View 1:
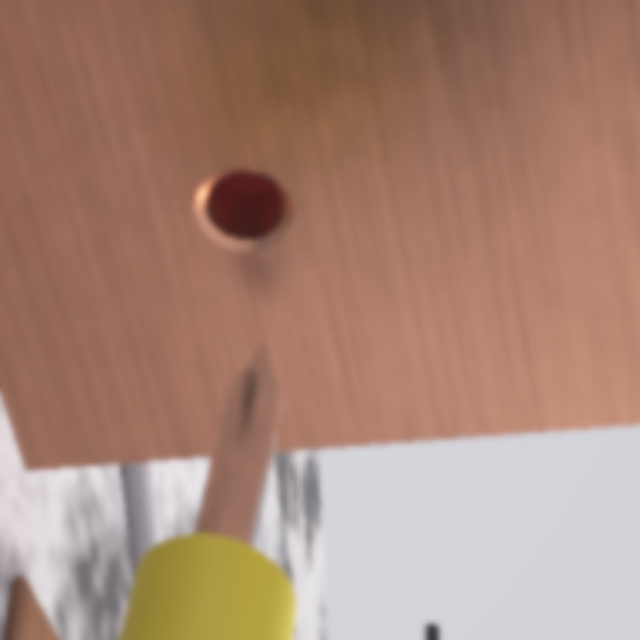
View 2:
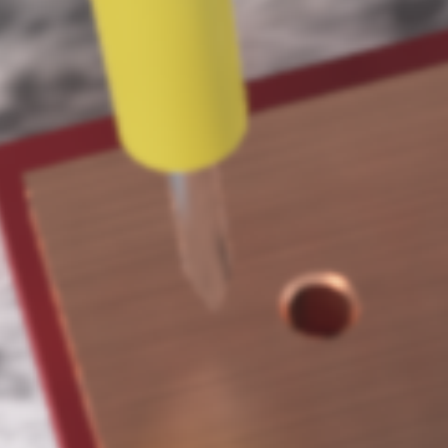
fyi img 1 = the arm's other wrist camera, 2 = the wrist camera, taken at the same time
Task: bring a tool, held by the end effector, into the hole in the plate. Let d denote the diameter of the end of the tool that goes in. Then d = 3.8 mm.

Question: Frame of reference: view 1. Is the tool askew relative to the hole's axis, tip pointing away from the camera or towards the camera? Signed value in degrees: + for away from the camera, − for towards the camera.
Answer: -4

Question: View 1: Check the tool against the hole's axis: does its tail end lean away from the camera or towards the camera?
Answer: Away

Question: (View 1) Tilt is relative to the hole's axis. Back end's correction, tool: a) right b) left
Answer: a

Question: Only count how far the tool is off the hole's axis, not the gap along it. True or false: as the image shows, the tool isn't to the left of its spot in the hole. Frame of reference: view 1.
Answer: True

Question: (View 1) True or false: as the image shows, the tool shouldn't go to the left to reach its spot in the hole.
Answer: False

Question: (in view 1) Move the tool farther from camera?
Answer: No

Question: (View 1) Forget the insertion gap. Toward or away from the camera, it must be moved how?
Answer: Toward the camera
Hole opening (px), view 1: (244, 210)
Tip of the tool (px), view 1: (263, 345)
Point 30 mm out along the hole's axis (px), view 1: (198, 496)
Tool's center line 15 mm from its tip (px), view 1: (234, 496)
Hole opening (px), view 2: (319, 306)
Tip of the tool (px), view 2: (215, 309)
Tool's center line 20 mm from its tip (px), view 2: (188, 150)
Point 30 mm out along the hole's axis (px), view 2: (321, 72)
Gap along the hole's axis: 0.34 cm
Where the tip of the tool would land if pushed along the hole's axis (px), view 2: (217, 332)
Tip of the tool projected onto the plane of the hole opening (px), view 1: (267, 318)

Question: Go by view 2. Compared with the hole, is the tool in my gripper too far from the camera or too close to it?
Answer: It's too close to the camera.

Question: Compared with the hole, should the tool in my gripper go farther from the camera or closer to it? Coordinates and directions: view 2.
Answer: It should go farther from the camera.
